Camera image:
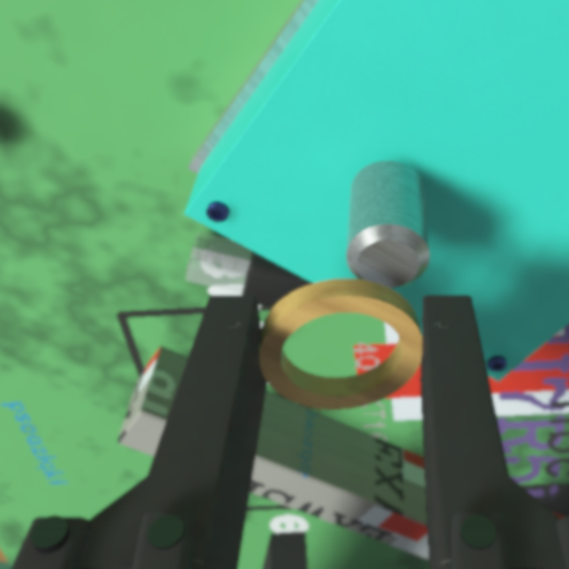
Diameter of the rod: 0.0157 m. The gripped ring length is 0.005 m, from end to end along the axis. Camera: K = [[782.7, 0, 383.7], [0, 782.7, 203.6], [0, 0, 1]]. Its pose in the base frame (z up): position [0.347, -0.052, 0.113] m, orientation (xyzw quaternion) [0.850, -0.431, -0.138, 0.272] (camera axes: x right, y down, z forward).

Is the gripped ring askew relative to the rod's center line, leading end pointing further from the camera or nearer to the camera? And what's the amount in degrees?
nearer, 0.9 degrees

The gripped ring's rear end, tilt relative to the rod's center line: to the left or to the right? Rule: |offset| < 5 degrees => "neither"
right

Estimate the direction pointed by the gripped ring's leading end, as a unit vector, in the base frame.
[-0.05, 0.10, -0.99]

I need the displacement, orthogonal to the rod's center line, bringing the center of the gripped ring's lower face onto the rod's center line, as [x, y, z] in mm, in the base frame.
[16.5, 0.8, 0.0]

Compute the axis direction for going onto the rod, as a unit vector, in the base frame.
[0.00, 0.00, -1.00]

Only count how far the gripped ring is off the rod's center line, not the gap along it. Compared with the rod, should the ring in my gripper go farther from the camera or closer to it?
It should go closer to the camera.

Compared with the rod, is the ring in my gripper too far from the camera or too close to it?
It's too far from the camera.
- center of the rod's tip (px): [388, 264]
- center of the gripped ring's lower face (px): [340, 337]
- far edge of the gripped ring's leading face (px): [340, 390]
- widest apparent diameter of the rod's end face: 63 px
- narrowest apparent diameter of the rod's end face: 48 px
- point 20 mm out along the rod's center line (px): [388, 341]
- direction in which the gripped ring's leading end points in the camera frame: [-0.11, -0.59, 0.80]
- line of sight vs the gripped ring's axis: 46.2 degrees
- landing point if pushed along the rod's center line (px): [341, 318]
